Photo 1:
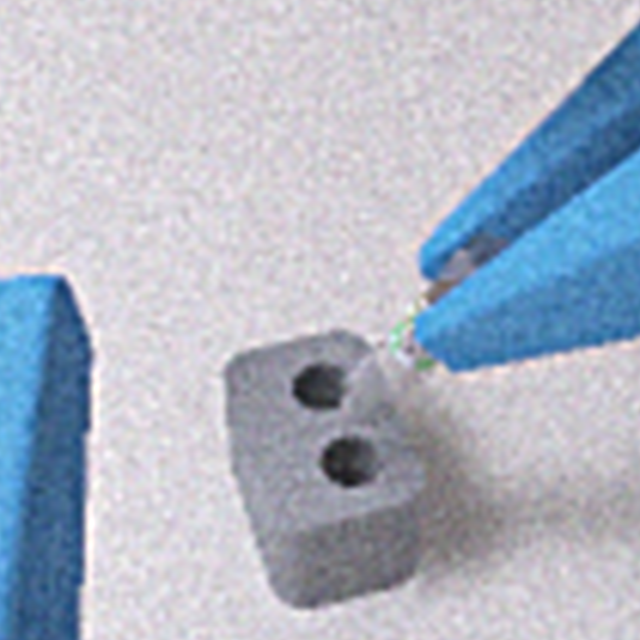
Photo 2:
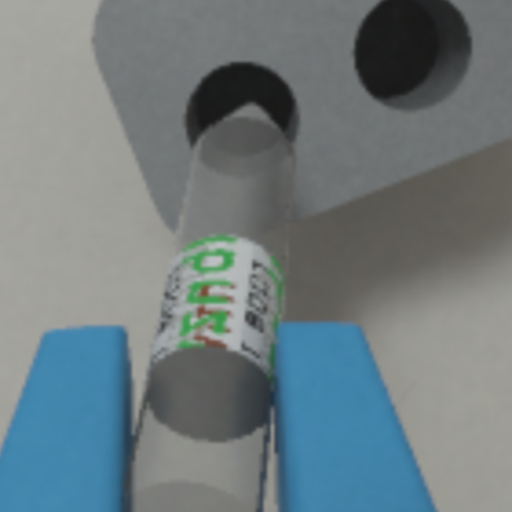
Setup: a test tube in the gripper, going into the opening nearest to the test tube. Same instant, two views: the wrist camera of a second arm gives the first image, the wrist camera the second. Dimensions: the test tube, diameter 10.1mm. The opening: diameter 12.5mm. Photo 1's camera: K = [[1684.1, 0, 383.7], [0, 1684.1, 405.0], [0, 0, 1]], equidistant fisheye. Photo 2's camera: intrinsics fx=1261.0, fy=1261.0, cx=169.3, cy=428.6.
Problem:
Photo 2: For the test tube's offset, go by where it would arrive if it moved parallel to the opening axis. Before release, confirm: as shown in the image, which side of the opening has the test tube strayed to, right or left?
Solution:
Right
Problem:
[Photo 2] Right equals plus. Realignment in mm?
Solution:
-1 mm
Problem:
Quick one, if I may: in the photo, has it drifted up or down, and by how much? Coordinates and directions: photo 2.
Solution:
Up, 1 mm
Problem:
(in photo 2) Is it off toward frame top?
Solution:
Yes
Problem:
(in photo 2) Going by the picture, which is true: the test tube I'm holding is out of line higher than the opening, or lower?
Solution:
higher
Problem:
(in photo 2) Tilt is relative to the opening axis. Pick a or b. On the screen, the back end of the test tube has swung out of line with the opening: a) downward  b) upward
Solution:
a
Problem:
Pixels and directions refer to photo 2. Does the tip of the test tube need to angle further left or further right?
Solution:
Further left
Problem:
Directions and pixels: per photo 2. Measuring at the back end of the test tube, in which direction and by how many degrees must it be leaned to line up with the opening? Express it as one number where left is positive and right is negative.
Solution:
-4°
